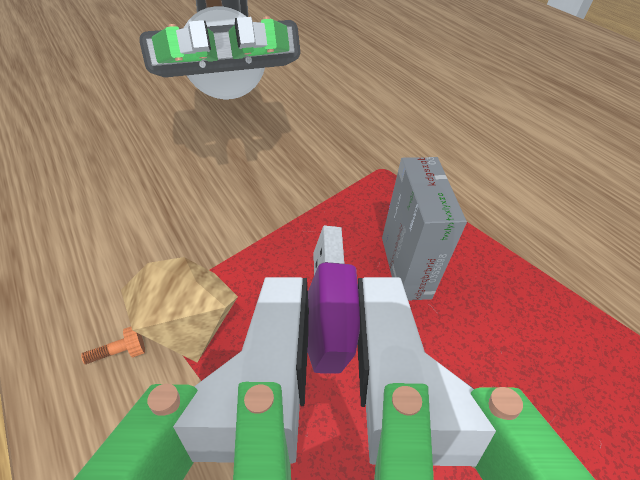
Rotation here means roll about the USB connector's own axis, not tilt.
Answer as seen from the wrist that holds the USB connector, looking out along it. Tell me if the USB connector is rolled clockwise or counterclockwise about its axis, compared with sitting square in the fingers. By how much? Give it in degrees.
Clockwise, 14°
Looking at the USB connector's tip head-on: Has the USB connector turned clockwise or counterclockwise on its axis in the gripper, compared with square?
Counterclockwise
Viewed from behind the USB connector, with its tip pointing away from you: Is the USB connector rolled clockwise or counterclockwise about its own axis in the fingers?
Clockwise
